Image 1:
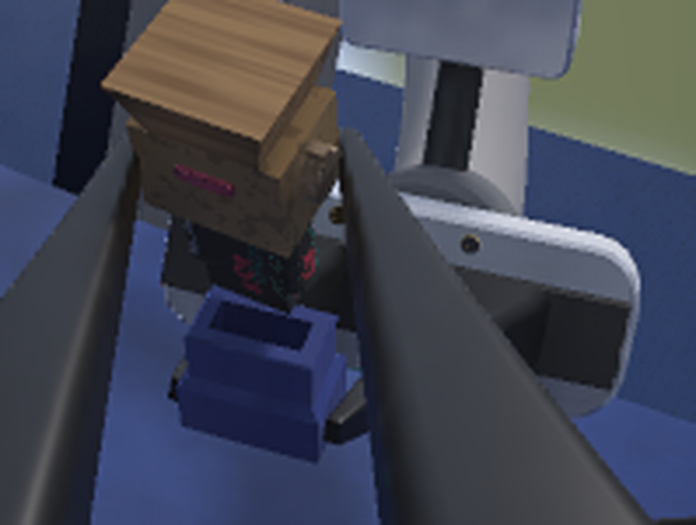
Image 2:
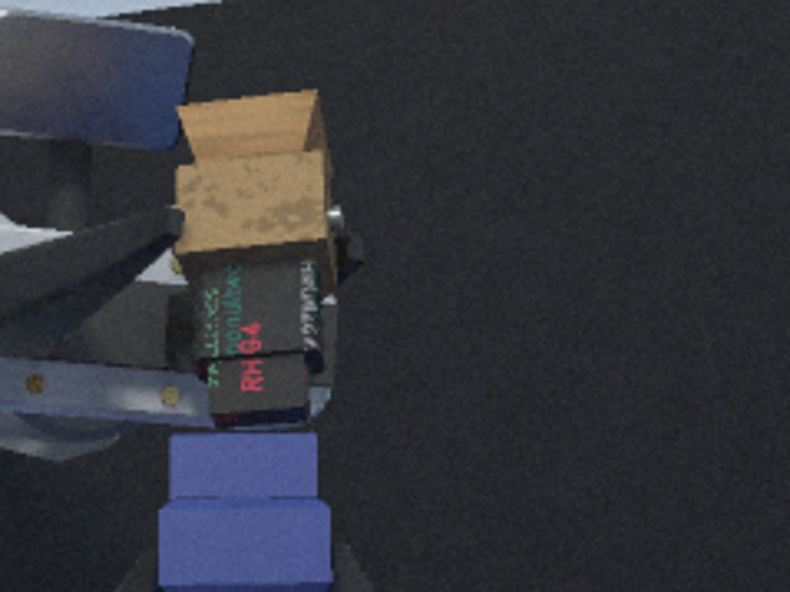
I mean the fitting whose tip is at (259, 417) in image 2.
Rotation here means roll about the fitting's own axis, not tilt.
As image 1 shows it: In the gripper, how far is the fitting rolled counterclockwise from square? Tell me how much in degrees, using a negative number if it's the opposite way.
-29

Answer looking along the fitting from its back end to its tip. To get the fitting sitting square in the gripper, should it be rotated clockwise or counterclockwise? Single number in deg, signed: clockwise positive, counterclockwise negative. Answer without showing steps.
-29

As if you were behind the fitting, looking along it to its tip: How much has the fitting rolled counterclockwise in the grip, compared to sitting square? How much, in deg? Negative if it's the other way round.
-29
